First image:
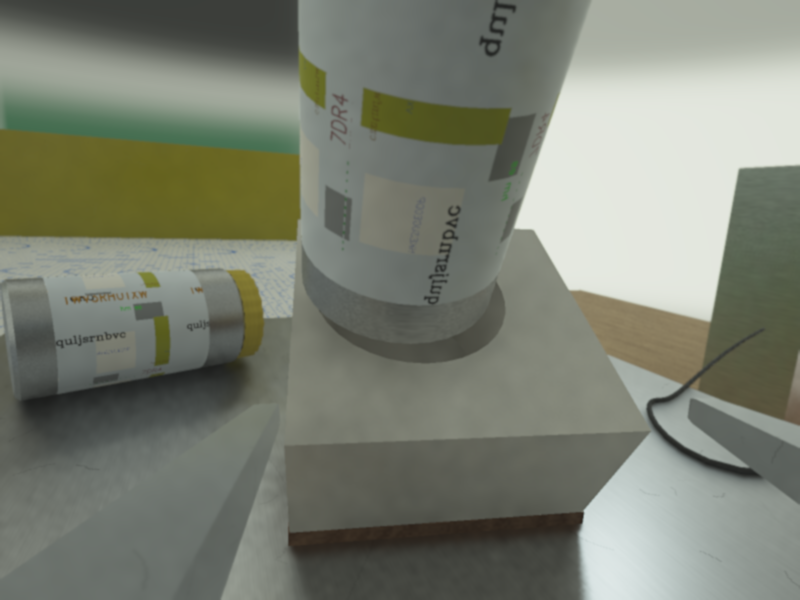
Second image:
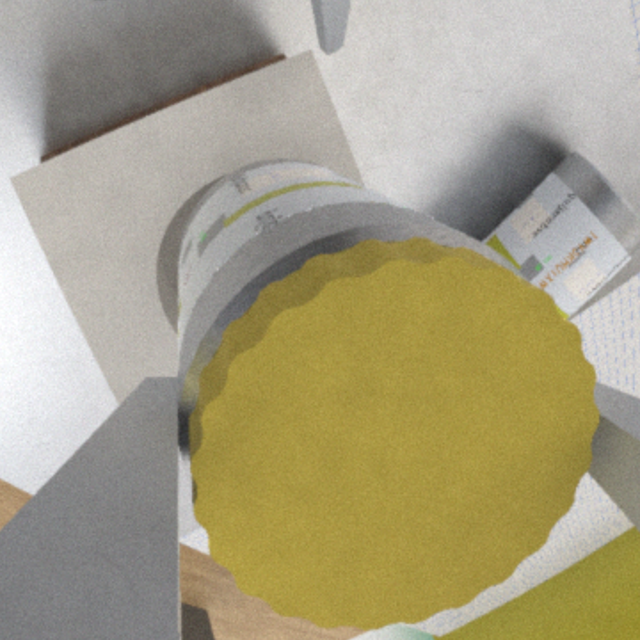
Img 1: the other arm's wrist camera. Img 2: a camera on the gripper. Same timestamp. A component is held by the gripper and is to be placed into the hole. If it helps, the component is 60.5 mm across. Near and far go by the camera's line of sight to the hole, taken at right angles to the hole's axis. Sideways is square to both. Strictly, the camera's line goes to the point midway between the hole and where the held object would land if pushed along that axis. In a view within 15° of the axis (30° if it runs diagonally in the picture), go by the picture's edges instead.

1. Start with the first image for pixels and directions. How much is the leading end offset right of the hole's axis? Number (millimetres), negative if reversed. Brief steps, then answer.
Leading end at (396, 279), hole at (410, 289)
Gap along the axis ≈ 8.1 mm
Pushed straight in, it lands at (393, 297)
Its miss has a component of 15.4 px left
Scale that way ≈ 2.94 px/mm
Offset = 15.4 / 2.94 = 5.2 mm
Answer: -5.2
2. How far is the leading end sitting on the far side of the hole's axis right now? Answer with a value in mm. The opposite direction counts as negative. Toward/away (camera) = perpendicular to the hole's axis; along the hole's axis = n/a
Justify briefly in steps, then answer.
The first image: leading end at (396, 279), hole at (410, 289)
The second image: leading end at (281, 259), hole at (263, 274)
Let g be the gap along the axis, d the offset away from the first image's camera, and s the offset to the right in the first image
s ≈ -5.2 mm
In the first image it looks 2.6 mm out along the axis: 0.77 g + 0.64 d + 0.01 s = 2.6
In the second image it looks -1.6 mm out along the axis: 0.27 g + 0.92 d - 0.27 s = -1.6
Solving: g = 8.1 mm, d = -5.7 mm
Answer: -5.7
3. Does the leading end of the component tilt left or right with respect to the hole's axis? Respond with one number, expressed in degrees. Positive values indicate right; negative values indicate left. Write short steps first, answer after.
Leading end at (396, 279)
50 mm back along its center line: (421, 127)
If it were straight, that would be at (421, 127)
The difference has a component of 0.0 px left
At about 3.92 px/mm, that's 0.0 / 3.92 = 0.0 mm
Its back end leans asin(0.0 / 50) = 0° that way
Answer: 0
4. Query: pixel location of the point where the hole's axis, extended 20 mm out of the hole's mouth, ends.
(420, 242)
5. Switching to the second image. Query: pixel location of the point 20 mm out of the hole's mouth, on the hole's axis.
(271, 291)
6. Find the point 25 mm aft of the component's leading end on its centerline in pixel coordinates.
(294, 281)
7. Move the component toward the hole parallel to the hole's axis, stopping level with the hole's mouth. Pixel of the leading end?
(277, 253)
